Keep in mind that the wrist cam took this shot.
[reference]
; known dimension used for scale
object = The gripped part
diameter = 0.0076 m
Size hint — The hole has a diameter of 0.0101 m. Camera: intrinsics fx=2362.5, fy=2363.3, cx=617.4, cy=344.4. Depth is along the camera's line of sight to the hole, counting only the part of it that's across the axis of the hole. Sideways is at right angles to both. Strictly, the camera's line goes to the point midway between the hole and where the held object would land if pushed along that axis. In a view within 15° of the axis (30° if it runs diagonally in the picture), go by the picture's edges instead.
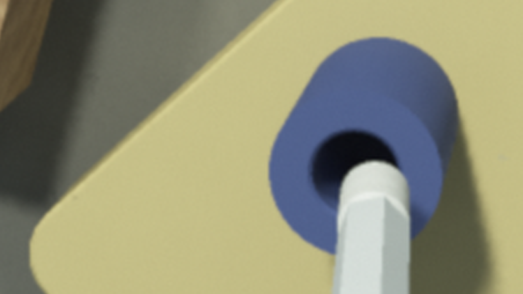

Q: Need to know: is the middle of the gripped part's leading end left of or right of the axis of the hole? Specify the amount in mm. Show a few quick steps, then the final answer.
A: Leading end at (375, 193), hole at (355, 175)
Gap along the axis ≈ 11.5 mm
Pushed straight in, it lands at (385, 168)
Its miss has a component of 25.3 px right
Scale that way ≈ 8.75 px/mm
Offset = 25.3 / 8.75 = 2.9 mm
So: 2.9 mm right

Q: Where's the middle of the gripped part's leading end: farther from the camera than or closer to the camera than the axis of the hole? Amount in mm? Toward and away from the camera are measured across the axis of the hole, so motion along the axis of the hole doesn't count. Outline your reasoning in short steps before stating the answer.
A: Leading end at (375, 193), hole at (355, 175)
Gap along the axis ≈ 11.5 mm
Pushed straight in, it lands at (385, 168)
Its miss has a component of 17.8 px closer to the camera
Scale that way ≈ 8.38 px/mm
Offset = 17.8 / 8.38 = 2.1 mm
So: 2.1 mm closer

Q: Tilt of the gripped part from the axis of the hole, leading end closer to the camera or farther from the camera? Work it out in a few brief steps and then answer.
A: If it were straight, the gripped part would be seen about 16° from end-on
It's seen about 15° from end-on
Its tail end leans 16 - 15 = 1° closer to the camera, so its leading end points farther from the camera
So: Farther

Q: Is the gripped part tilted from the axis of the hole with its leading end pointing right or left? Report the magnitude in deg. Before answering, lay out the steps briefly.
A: Leading end at (375, 193)
30 mm back along its center line: (371, 270)
If it were straight, that would be at (345, 271)
The difference has a component of 23.3 px right
At about 10.22 px/mm, that's 23.3 / 10.22 = 2.3 mm
Its tail end leans asin(2.3 / 30) = 4° that way, so its leading end points left
So: 4° left
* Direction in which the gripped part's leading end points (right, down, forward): [-0.08, -0.31, 0.95]
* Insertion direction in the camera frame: [0.00, -0.31, 0.95]
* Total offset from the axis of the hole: 3.6 mm
